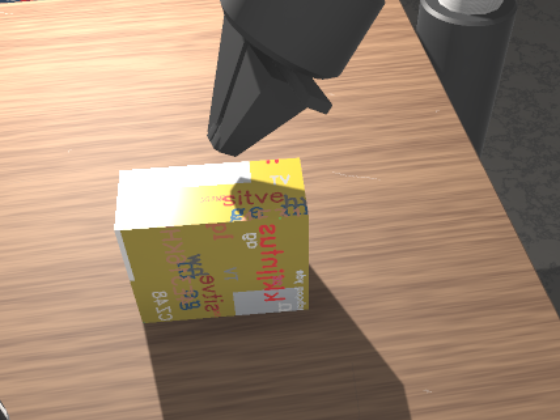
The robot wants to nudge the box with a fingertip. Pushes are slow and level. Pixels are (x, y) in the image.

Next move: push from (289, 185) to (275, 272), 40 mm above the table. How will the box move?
It slides, and turns clockwise by about 45° (seen from above).
